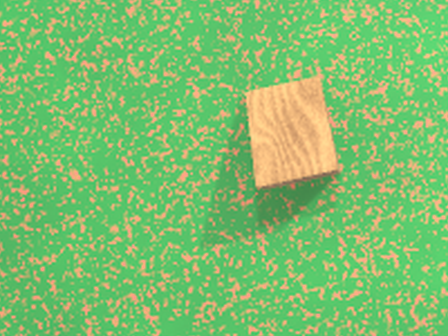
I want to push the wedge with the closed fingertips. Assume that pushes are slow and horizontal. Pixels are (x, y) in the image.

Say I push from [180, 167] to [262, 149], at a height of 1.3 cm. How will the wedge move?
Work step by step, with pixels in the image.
In the image, it goes mostly right.
The center of mass is at [293, 143].
The push's line passes through the center of mass.
Pushing right, through the center of mass, slides it with almost no turn.
Answer: It slides along with almost no turn.
